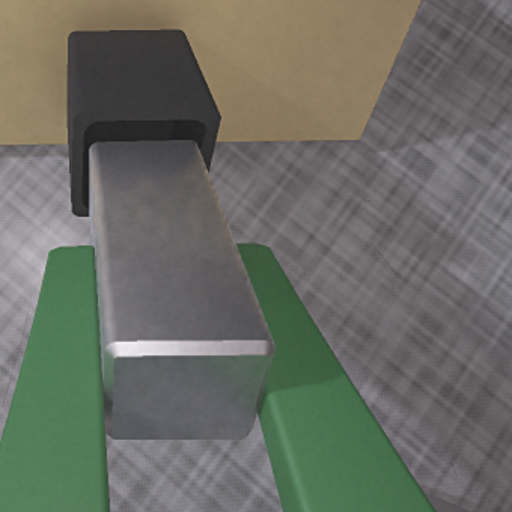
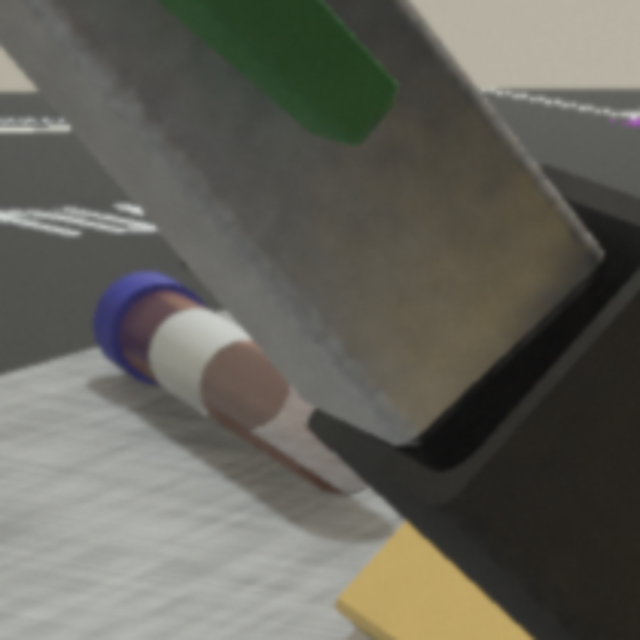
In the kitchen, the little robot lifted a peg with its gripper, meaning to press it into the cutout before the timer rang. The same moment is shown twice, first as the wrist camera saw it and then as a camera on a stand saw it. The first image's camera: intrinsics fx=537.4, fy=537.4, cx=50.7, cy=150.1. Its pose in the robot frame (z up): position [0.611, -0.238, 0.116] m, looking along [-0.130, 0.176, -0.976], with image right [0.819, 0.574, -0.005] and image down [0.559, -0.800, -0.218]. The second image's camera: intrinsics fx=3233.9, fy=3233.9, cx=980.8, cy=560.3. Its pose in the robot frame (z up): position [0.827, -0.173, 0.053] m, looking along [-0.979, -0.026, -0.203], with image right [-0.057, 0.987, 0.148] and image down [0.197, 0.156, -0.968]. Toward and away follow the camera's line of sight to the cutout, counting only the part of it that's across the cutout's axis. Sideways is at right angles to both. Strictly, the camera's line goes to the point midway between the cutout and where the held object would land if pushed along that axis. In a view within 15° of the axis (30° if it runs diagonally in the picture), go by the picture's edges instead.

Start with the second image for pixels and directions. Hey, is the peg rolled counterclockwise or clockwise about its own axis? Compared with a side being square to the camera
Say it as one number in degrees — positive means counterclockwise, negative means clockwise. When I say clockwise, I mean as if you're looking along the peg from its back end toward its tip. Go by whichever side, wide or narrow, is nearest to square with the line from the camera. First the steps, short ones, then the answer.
Across its tip, its midline runs from (368, 423) to (547, 255)
Square to the camera, that would run from (360, 416) to (556, 261)
So it's rolled about 12° counterclockwise
=> 12
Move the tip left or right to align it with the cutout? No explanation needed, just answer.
Right
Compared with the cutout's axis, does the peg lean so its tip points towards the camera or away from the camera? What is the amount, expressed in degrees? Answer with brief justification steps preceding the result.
If it were straight, the peg would be seen about 65° from end-on
It's seen about 68° from end-on
Its back end leans 68 - 65 = 3° away from the camera, so its tip points towards the camera
=> 3 degrees towards
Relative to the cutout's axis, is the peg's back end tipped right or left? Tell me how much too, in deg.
6 degrees right
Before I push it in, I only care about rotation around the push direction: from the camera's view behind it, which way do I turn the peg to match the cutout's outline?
Clockwise
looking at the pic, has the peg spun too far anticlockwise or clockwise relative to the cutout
anticlockwise
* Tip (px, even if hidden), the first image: (140, 181)
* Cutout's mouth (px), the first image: (141, 167)
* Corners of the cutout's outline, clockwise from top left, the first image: (84, 121), (209, 119), (190, 208), (81, 210)
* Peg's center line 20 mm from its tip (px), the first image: (156, 259)
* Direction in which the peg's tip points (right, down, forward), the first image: [0.02, -0.54, 0.84]
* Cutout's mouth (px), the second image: (492, 326)
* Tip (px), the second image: (459, 338)
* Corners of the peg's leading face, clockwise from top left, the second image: (322, 401), (496, 239), (601, 273), (418, 446)
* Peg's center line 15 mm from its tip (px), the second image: (321, 169)
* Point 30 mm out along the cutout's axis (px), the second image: (179, 10)
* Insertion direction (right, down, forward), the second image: [0.56, 0.61, 0.56]
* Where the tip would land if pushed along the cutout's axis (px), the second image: (470, 350)
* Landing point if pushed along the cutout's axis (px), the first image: (139, 176)
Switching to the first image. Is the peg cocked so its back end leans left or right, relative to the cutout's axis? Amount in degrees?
0 degrees
